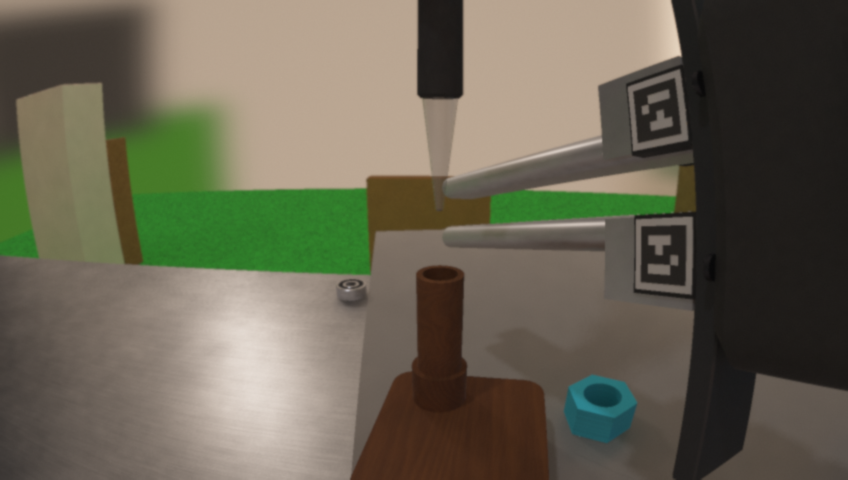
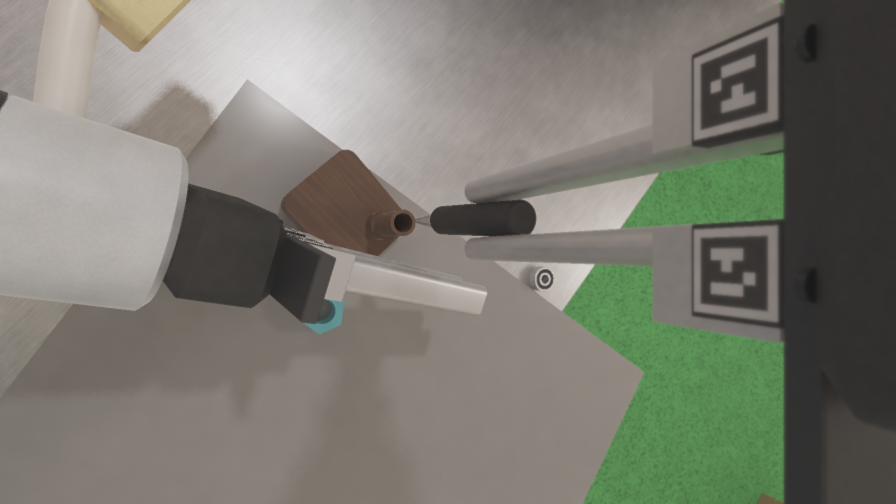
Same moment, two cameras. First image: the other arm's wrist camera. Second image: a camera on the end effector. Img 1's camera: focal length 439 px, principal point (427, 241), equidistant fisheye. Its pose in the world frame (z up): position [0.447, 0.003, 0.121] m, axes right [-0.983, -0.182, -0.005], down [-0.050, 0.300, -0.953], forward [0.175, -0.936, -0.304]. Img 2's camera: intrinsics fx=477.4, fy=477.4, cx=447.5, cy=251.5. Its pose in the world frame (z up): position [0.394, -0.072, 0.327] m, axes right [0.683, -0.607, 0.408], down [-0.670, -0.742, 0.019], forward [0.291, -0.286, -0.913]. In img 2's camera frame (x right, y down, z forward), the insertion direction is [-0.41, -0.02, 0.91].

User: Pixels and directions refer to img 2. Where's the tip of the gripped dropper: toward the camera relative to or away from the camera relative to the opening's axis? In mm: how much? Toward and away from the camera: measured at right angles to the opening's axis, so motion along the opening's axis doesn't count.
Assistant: Away, 0.2 mm

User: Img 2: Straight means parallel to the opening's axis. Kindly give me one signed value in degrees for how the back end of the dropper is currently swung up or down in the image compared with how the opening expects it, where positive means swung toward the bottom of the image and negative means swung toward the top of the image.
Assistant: +2°

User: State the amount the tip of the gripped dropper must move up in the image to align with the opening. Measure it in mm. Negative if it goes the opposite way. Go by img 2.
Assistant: -0.3

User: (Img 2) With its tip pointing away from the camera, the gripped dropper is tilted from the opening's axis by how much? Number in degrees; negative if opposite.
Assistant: -1
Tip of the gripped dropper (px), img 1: (439, 210)
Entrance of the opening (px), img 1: (440, 273)
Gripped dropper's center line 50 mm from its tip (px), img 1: (440, 40)
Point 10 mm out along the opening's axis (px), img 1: (440, 243)
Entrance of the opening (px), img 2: (403, 222)
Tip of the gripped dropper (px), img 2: (415, 220)
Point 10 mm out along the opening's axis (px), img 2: (409, 222)
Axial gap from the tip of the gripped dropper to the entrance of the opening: 20.3 mm
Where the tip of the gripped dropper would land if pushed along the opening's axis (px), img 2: (403, 222)
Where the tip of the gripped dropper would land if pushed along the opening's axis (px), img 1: (439, 273)
